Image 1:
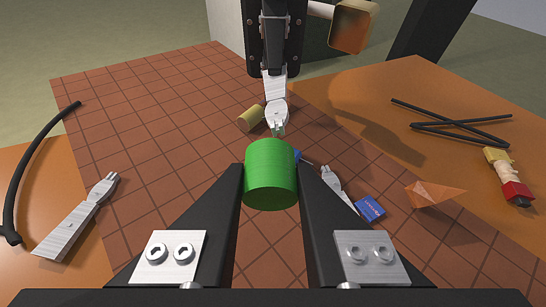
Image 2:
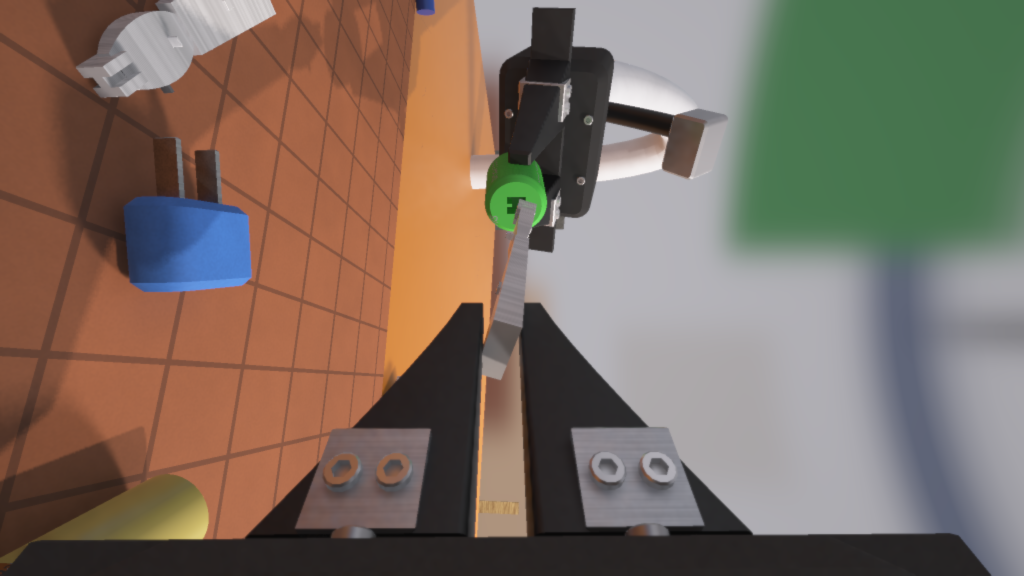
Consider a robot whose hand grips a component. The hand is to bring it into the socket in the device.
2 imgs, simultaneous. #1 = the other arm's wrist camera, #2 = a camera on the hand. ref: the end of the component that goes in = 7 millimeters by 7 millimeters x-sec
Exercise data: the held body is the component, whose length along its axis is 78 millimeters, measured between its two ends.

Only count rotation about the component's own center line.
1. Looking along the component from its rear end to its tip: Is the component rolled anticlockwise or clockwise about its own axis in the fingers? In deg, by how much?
Clockwise, 15 degrees
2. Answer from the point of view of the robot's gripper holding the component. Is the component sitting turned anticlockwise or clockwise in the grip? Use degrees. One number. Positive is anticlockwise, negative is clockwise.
-15
